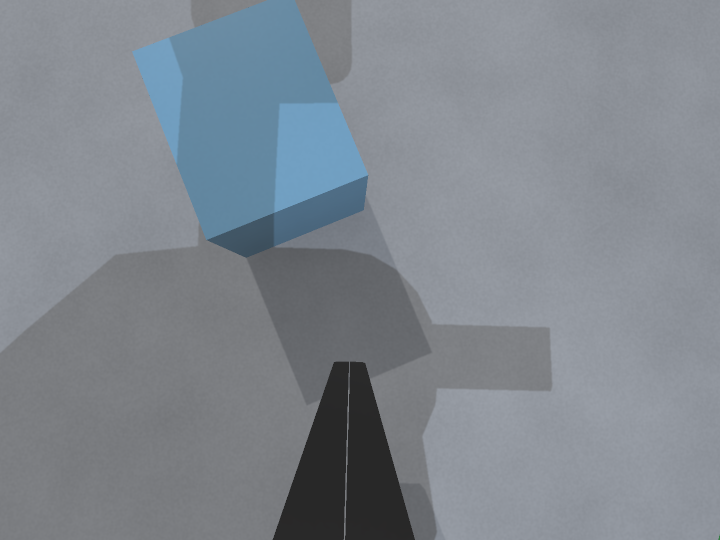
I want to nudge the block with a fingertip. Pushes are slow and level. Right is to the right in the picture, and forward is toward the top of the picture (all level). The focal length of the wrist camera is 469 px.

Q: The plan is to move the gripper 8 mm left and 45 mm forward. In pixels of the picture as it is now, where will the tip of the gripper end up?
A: (304, 124)

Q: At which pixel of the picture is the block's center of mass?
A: (265, 143)

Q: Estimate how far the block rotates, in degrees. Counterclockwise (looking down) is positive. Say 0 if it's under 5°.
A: 20
